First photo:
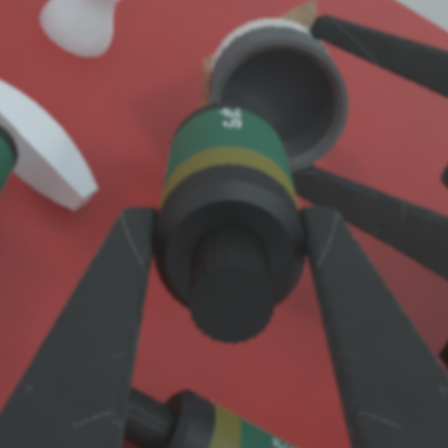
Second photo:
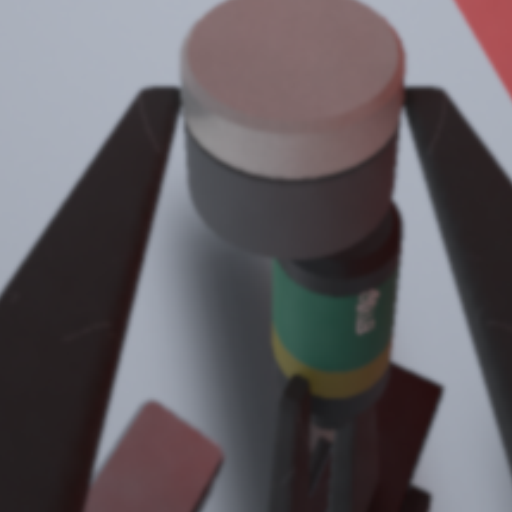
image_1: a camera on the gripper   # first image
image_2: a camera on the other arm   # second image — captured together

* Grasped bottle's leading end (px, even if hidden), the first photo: (226, 153)
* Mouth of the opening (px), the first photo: (278, 107)
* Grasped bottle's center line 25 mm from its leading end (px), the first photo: (228, 207)
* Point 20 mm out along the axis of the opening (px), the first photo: (286, 138)
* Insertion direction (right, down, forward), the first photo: [0.01, -0.22, 0.97]
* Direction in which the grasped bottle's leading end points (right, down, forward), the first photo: [0.01, -0.22, 0.97]
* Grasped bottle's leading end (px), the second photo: (338, 214)
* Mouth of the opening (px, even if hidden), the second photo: (291, 171)
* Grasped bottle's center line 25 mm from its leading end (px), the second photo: (333, 308)
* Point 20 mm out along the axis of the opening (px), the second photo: (290, 260)
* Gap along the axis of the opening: 20 mm
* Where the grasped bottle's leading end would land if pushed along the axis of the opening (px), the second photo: (342, 128)
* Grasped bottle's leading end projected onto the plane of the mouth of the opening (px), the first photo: (225, 120)
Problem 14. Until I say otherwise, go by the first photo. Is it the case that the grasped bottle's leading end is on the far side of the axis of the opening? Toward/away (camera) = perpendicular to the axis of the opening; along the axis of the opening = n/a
Yes
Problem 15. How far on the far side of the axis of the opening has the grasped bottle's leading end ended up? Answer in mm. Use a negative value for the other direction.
1
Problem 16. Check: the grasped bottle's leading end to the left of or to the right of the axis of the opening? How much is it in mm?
Left, 12 mm
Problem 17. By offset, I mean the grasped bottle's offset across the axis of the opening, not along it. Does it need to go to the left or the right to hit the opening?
right
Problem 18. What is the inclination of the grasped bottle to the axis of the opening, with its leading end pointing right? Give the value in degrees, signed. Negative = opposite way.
0
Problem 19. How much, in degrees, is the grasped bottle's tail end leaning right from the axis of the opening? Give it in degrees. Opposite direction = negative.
0
